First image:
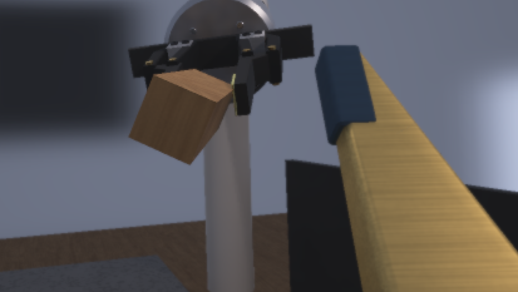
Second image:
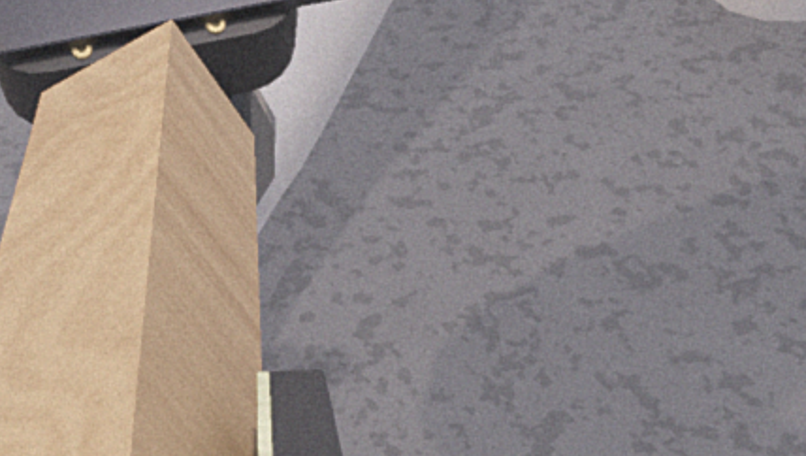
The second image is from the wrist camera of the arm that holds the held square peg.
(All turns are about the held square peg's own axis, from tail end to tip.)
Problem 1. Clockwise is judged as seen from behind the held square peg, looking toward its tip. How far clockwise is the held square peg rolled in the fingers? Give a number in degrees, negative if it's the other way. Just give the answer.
-30

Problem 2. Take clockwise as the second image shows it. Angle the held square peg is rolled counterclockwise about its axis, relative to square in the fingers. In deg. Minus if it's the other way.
30

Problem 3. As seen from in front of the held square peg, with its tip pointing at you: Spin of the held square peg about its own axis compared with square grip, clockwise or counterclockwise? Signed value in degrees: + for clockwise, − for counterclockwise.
30

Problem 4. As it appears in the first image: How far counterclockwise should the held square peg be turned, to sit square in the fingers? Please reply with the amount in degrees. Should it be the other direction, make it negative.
30
